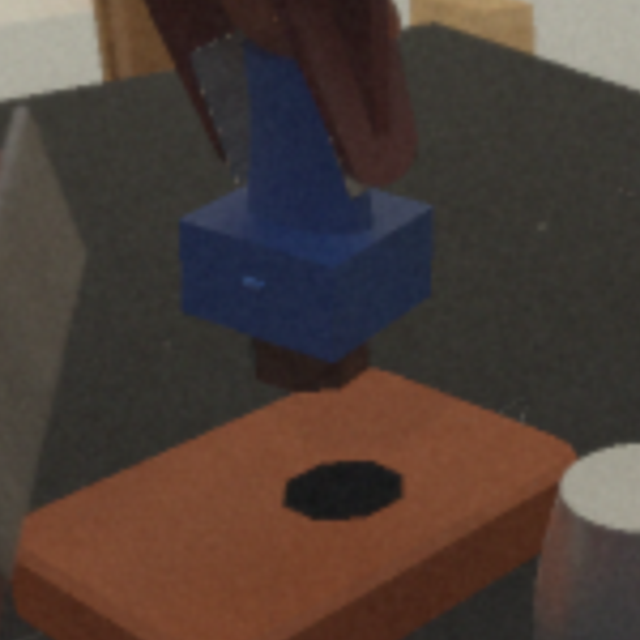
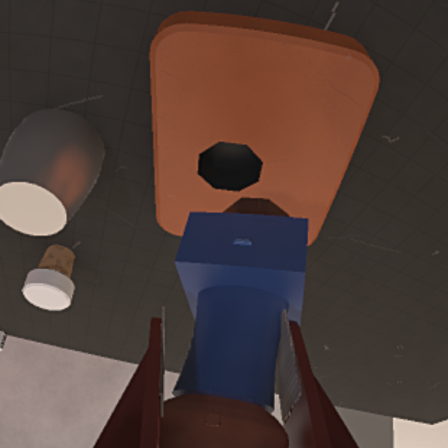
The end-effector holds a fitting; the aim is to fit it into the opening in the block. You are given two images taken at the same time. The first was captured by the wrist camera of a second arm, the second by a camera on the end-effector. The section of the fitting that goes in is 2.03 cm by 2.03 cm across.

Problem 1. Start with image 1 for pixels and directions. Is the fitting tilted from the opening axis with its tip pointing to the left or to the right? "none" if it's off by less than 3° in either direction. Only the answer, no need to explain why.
Left
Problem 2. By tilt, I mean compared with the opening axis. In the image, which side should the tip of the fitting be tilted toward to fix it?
Right
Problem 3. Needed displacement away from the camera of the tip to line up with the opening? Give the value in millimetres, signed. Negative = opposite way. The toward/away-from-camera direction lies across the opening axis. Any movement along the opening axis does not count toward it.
-9
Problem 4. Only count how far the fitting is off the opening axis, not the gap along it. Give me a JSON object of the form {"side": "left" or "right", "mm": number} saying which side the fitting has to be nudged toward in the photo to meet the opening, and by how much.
{"side": "right", "mm": 4}
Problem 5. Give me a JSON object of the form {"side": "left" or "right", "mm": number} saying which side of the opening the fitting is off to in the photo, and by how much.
{"side": "left", "mm": 4}
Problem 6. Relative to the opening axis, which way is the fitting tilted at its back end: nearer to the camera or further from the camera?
Nearer
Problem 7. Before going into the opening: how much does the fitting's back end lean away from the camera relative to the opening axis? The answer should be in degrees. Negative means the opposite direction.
-5
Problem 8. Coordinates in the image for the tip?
[309, 364]
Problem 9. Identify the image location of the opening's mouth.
[343, 489]
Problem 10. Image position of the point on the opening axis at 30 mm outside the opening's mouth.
[329, 337]
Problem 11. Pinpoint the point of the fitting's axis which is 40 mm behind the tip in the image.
[308, 159]
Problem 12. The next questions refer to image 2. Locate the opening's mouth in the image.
[229, 167]
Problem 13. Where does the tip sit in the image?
[257, 220]
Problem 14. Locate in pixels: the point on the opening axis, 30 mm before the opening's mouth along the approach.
[226, 232]
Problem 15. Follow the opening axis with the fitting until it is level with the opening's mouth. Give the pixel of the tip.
[256, 176]
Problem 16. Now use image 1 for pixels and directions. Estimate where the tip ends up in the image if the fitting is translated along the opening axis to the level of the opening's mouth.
[319, 468]
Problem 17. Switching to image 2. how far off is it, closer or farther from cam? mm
farther, 4 mm
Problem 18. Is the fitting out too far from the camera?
Yes
